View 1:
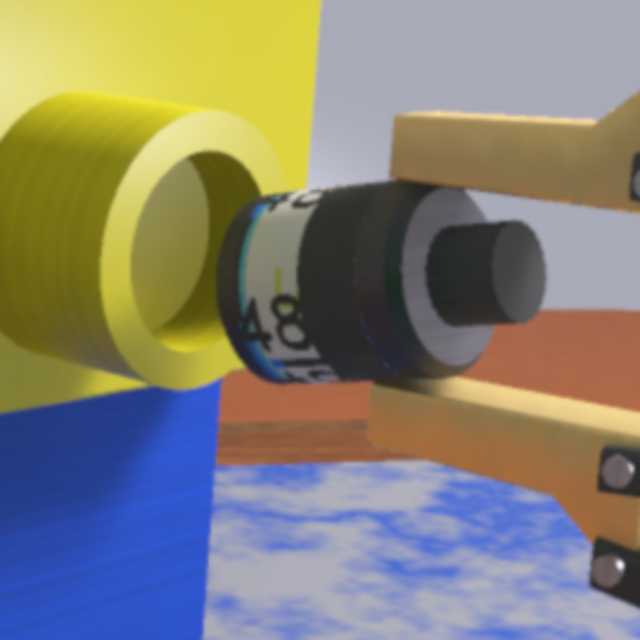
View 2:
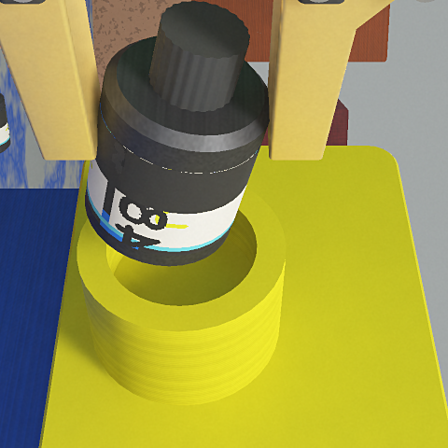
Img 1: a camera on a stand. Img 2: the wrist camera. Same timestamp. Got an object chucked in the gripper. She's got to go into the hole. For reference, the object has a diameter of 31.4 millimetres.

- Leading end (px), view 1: (270, 290)
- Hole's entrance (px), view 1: (202, 251)
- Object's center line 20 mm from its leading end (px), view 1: (367, 282)
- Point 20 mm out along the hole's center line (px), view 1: (294, 270)
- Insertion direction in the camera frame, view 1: [-0.82, -0.18, 0.55]
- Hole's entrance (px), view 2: (181, 244)
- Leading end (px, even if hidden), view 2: (158, 212)
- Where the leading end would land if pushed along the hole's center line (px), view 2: (161, 252)
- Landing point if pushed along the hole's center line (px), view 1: (209, 277)
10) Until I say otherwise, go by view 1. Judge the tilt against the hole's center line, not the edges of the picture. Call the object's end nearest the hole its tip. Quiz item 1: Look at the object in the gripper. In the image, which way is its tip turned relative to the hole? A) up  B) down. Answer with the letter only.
B
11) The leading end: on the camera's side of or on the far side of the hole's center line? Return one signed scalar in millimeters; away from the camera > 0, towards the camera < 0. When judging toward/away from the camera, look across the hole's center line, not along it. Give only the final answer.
+3.2
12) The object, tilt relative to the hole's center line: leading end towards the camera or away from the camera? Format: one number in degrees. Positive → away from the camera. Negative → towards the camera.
+1.8
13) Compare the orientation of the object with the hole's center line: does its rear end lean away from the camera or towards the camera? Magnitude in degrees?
1.8° towards
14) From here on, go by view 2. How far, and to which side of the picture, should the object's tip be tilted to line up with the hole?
12.7° to the right
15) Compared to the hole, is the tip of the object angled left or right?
Left.
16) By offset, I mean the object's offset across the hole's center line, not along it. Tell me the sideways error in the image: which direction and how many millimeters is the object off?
Left, 4.7 mm
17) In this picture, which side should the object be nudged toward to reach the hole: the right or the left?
It should be nudged toward the right.
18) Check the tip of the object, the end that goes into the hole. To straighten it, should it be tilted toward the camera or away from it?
Toward the camera
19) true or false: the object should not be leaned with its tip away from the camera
true
